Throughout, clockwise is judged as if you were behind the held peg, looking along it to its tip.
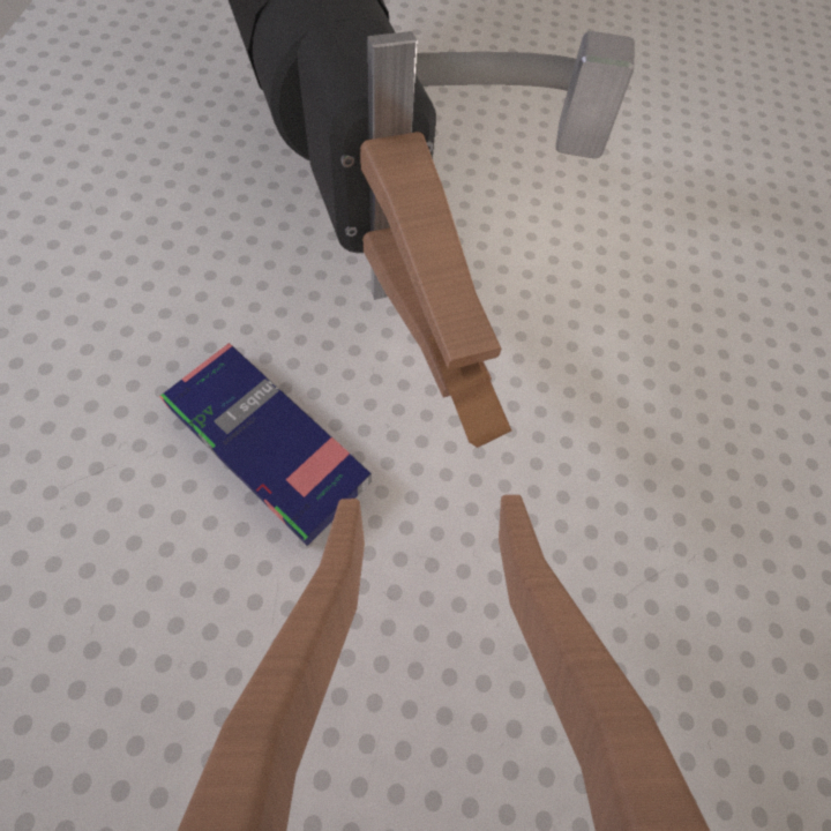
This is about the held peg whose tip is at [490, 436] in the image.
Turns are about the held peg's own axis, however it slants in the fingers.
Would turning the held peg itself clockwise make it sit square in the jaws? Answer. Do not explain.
No
